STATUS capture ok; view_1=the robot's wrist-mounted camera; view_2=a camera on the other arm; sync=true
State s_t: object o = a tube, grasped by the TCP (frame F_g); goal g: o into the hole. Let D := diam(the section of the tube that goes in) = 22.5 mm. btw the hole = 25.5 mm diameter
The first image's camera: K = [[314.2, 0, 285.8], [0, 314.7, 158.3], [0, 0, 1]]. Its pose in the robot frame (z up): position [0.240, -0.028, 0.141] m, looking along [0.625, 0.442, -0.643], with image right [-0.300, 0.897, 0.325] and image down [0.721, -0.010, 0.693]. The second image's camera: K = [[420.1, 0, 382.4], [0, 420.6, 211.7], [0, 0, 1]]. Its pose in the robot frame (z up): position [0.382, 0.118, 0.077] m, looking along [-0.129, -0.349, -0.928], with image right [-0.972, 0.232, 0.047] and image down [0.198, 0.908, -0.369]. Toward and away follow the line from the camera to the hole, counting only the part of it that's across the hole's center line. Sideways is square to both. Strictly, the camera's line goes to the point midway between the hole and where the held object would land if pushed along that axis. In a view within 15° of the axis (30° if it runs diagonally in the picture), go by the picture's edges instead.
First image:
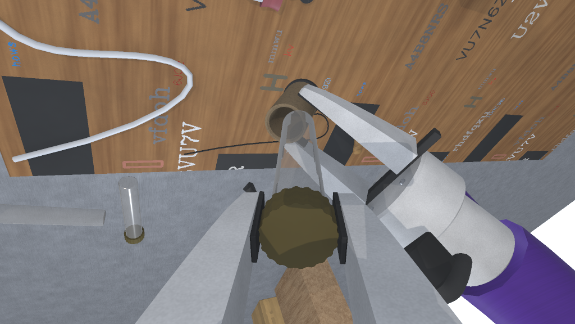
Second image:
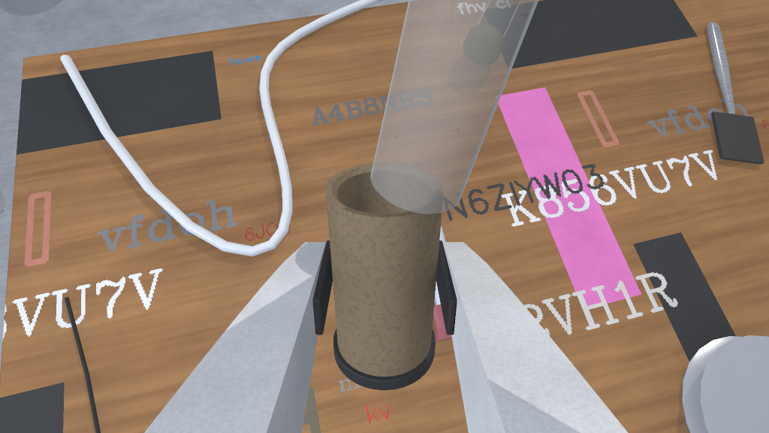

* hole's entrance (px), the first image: (285, 124)
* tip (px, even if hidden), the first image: (298, 125)
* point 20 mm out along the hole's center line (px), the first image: (277, 135)
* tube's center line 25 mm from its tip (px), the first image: (298, 137)
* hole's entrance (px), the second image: (384, 186)
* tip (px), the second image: (415, 187)
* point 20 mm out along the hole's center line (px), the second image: (384, 112)
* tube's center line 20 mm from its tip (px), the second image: (437, 112)
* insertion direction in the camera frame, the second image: [0.00, 0.86, 0.51]
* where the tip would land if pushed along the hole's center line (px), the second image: (414, 201)
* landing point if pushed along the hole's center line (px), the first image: (299, 123)

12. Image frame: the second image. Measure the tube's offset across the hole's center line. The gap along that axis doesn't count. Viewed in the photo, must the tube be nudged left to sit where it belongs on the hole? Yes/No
Yes

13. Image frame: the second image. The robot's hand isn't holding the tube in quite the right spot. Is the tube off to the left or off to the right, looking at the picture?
It's off to the right.

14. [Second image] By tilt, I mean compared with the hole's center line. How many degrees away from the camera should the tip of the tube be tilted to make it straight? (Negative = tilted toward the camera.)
-7°

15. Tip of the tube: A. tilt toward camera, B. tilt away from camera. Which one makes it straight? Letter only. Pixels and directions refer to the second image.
A

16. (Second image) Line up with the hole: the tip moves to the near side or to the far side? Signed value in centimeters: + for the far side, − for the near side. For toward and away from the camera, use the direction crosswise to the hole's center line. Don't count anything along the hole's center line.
0.77

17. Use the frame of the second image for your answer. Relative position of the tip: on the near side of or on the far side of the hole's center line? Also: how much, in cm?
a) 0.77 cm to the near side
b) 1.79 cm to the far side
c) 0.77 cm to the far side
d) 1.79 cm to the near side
a

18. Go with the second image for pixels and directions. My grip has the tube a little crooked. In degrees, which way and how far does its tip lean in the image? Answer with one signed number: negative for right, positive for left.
12°

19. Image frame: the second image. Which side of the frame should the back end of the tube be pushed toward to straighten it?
Left

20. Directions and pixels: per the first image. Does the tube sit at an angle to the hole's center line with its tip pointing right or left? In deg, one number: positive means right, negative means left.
-8
